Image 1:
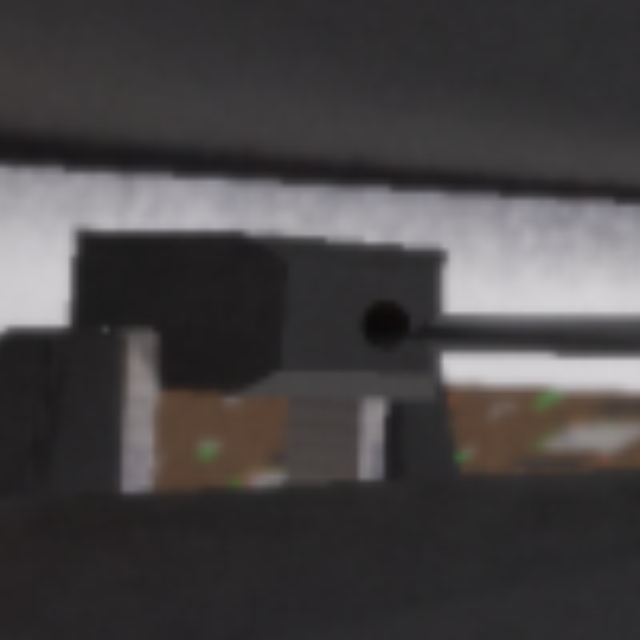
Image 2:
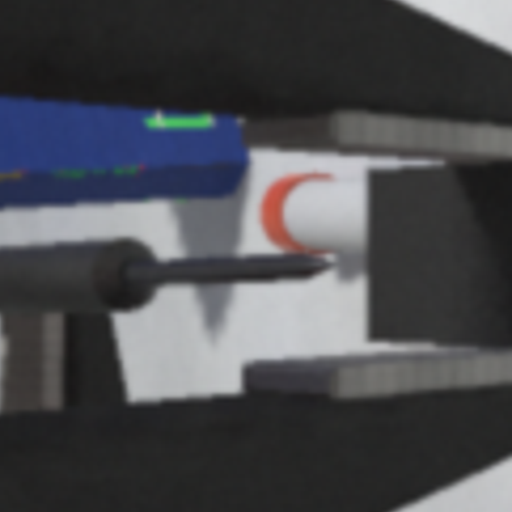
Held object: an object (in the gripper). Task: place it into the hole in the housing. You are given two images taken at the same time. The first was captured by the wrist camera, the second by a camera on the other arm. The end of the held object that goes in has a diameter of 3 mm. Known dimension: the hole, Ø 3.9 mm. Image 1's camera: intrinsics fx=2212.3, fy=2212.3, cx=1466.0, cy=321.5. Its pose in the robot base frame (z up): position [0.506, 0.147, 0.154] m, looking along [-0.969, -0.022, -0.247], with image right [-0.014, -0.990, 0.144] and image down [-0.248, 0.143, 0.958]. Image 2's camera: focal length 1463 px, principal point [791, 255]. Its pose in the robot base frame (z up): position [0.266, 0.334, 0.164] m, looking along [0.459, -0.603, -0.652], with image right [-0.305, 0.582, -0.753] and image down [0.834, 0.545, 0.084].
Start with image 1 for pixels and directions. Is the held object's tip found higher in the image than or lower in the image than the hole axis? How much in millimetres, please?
lower, 0.6 mm

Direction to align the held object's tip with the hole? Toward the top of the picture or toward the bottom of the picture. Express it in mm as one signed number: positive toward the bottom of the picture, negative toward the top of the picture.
-0.6

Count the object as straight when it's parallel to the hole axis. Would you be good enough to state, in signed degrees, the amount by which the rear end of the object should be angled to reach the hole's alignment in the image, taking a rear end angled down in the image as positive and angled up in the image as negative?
+2°

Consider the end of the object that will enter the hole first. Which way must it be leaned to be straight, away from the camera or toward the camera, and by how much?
Toward the camera, 2°

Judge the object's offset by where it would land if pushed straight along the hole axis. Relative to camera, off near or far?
Near

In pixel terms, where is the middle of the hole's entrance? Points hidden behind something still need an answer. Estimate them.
[386, 325]

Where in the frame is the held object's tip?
[413, 334]

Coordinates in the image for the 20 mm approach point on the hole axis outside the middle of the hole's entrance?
[544, 334]

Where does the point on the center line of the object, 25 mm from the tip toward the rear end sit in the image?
[616, 335]

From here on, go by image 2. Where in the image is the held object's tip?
[333, 265]

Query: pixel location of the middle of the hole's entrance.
[398, 234]

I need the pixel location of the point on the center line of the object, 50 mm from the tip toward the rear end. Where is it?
[60, 277]

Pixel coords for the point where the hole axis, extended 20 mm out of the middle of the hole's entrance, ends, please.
[263, 235]

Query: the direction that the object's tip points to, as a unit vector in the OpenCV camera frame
[0.83, -0.03, -0.56]

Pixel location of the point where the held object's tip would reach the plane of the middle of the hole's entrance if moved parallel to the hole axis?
[393, 265]

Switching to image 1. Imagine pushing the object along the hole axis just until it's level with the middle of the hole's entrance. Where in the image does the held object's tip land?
[347, 330]

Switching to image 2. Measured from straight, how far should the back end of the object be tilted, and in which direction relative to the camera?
2°, toward the camera

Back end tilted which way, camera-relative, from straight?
Away from the camera.

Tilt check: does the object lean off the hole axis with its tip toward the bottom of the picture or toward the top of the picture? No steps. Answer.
up
